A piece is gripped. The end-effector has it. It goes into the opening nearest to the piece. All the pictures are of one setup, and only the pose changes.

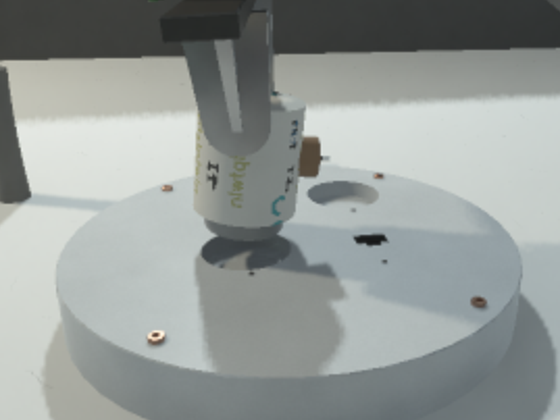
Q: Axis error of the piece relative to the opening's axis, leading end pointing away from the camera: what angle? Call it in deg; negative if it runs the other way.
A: -1

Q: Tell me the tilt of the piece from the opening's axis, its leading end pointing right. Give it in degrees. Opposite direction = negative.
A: -6
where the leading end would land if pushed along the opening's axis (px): (244, 238)
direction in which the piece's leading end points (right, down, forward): [-0.13, 0.93, 0.33]
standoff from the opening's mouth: 5.3 mm

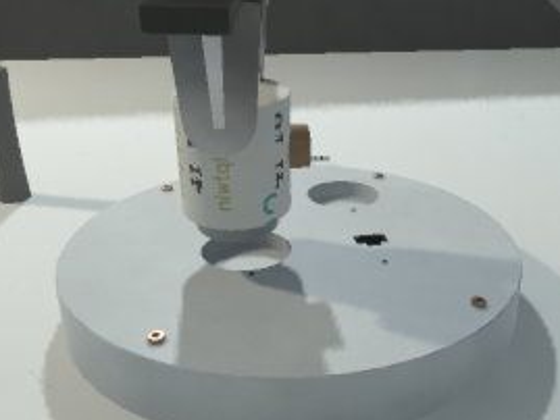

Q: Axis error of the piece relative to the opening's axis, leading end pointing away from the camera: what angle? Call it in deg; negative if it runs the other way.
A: 4

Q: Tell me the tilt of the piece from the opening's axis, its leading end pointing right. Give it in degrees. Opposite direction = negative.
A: 0
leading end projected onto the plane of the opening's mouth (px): (239, 252)
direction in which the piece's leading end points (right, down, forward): [-0.04, 0.90, 0.43]
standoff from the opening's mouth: 11.2 mm

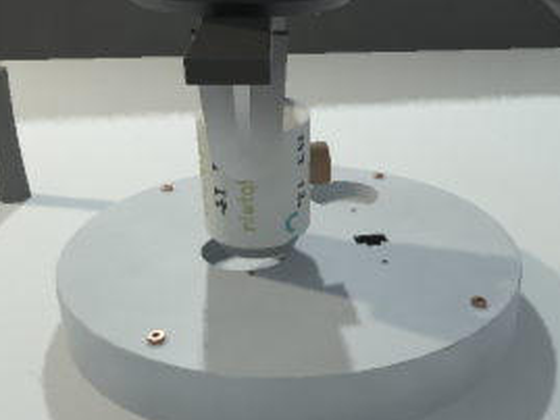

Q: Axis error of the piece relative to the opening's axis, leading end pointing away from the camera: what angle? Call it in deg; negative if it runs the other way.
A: 6

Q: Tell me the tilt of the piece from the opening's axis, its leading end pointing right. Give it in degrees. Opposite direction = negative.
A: 1
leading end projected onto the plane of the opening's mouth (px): (259, 248)
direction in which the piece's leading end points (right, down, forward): [-0.04, 0.88, 0.47]
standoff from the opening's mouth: 4.2 mm

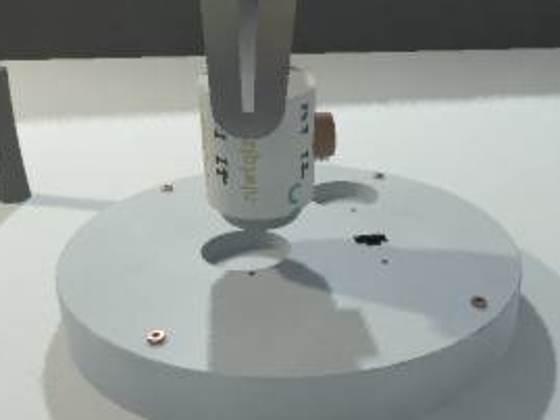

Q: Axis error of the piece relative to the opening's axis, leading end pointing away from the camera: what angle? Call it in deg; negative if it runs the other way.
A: 7

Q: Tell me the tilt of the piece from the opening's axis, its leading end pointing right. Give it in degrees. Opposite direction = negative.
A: 0
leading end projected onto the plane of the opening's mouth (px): (262, 248)
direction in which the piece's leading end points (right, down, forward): [-0.05, 0.87, 0.49]
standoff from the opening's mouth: 15.0 mm

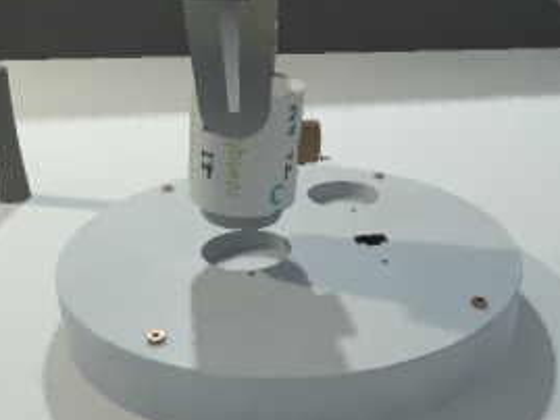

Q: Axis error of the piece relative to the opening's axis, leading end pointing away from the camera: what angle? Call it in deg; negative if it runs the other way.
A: 2

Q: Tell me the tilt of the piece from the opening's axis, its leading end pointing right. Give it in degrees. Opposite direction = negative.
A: -5
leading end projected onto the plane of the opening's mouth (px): (243, 246)
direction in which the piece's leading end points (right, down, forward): [-0.12, 0.91, 0.39]
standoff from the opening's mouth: 13.2 mm

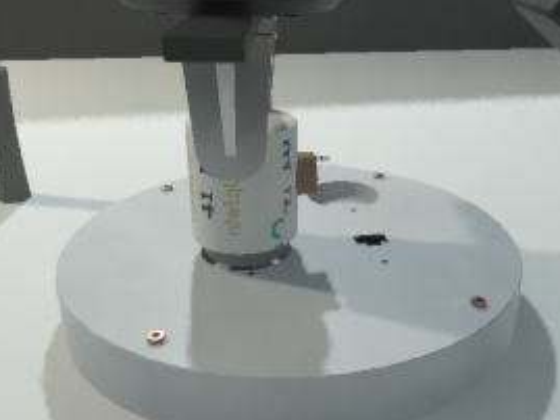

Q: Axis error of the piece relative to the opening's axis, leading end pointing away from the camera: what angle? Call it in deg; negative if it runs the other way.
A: 0

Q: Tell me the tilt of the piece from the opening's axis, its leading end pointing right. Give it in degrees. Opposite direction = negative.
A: 0
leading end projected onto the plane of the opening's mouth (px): (246, 248)
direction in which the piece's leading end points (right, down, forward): [-0.03, 0.93, 0.37]
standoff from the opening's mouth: 0.1 mm

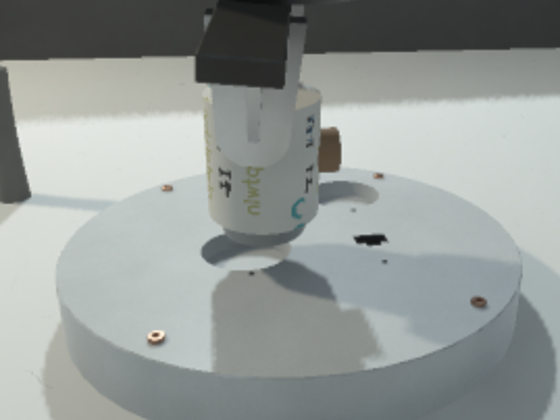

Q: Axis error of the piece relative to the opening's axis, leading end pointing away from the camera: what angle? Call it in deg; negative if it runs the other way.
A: 4

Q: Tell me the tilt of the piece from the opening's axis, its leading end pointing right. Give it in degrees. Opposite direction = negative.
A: -1
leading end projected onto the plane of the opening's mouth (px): (265, 256)
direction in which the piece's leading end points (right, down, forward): [-0.05, 0.90, 0.43]
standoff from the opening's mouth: 11.4 mm

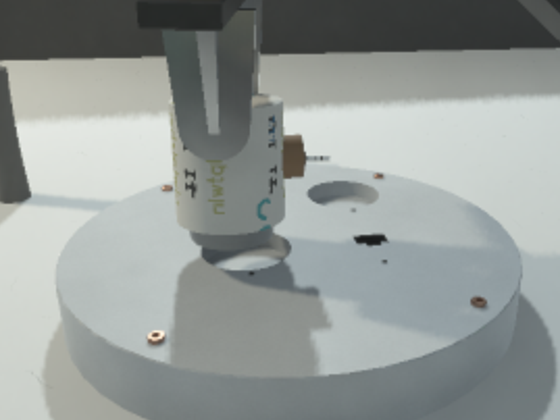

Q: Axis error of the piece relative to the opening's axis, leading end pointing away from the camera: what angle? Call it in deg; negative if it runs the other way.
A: -5

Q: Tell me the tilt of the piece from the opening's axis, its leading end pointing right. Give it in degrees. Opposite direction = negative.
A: 0
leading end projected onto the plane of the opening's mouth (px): (233, 253)
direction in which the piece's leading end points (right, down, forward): [-0.02, 0.96, 0.29]
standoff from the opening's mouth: 6.9 mm
